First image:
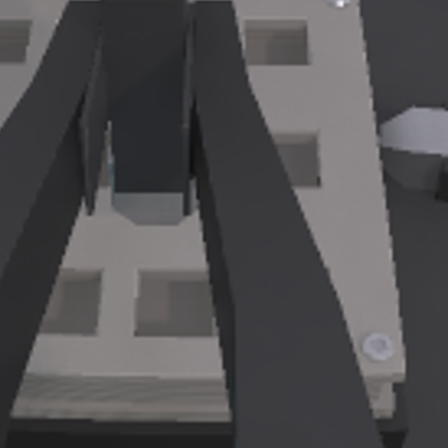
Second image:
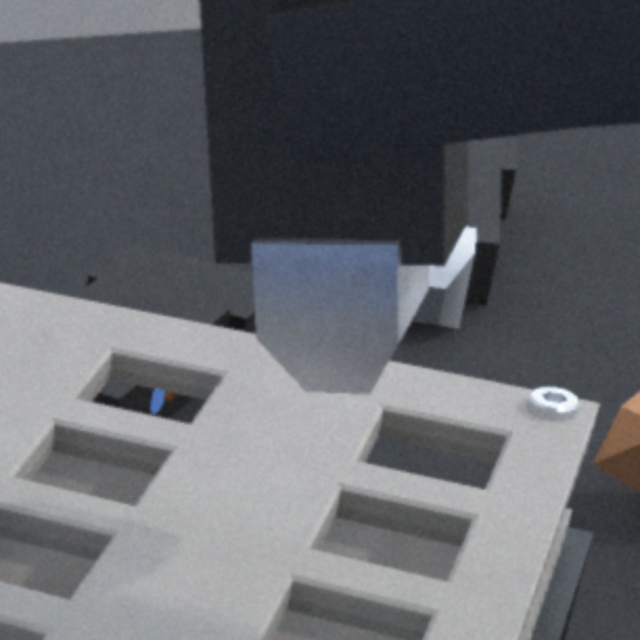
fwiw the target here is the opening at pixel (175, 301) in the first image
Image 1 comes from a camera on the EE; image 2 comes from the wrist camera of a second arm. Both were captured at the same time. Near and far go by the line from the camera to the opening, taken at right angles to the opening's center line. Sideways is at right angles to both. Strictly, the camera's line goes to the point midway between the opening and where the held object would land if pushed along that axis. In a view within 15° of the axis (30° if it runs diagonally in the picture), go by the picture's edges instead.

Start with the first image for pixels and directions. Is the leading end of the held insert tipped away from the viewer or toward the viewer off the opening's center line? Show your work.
If it were straight, the held insert would be seen about 36° from end-on
It's seen about 46° from end-on
Its top leans 46 - 36 = 10° away from the viewer, so its leading end points toward the viewer
So: toward
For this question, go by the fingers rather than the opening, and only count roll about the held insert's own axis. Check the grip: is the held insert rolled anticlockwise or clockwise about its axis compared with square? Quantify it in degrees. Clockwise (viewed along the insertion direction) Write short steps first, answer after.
Across its leading end, its midline runs from (139, 212) to (176, 213)
Square in the fingers, that would run from (139, 212) to (176, 213)
So it's rolled about 0°
So: 0°
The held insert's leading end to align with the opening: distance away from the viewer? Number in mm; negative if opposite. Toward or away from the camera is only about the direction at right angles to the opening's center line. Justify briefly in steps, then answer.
The first image: leading end at (157, 213), opening at (175, 301)
The second image: leading end at (345, 379), opening at (392, 530)
Let g be the gap along the axis, d the offset away from the first image's camera, and s the offset to the right in the first image
s ≈ -2.4 mm
In the first image it looks 17.9 mm out along the axis: 0.51 g + 0.86 d + 0.01 s = 17.9
In the second image it looks 16.8 mm out along the axis: 0.87 g + 0.02 d + 0.5 s = 16.8
Solving: g = 20.5 mm, d = 8.7 mm
So: -8.7
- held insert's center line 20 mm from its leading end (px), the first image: (154, 136)
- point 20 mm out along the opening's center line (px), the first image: (172, 249)
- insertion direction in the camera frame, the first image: [0.00, 0.74, 0.67]
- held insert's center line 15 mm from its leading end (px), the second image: (341, 262)
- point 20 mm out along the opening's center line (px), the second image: (421, 388)
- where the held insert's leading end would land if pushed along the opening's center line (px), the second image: (318, 526)
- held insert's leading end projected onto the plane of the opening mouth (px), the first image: (161, 268)
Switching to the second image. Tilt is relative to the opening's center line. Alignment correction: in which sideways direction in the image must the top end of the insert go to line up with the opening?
Right
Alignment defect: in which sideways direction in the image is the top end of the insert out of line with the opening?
Left
